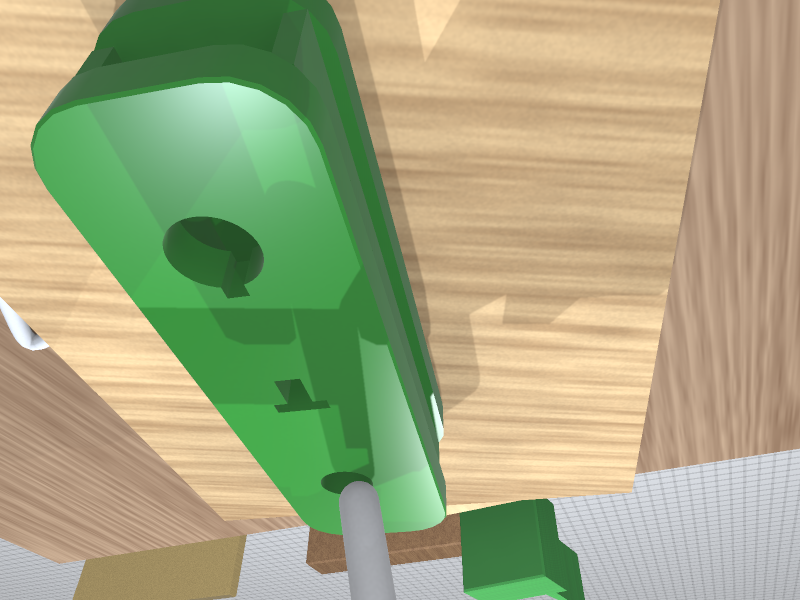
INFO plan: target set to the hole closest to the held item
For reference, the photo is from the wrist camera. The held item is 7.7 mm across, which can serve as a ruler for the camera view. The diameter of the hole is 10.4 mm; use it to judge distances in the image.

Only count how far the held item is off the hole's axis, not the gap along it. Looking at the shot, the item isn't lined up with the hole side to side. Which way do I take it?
Left

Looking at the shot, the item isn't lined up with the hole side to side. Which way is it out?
Right

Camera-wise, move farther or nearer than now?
Farther

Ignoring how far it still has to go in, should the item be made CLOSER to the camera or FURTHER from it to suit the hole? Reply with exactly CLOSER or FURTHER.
FURTHER

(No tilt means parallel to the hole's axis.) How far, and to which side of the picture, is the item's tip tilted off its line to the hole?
11° to the left
